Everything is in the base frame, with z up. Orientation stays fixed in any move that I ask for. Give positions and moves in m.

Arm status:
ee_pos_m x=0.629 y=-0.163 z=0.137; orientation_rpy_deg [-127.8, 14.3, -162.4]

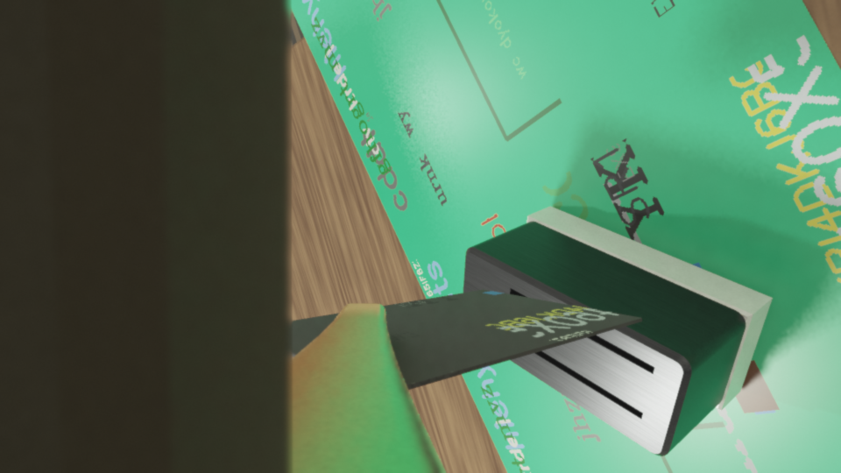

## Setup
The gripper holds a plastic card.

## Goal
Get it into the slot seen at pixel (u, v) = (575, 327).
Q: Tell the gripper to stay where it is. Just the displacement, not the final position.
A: x=0.000 y=0.000 z=0.000
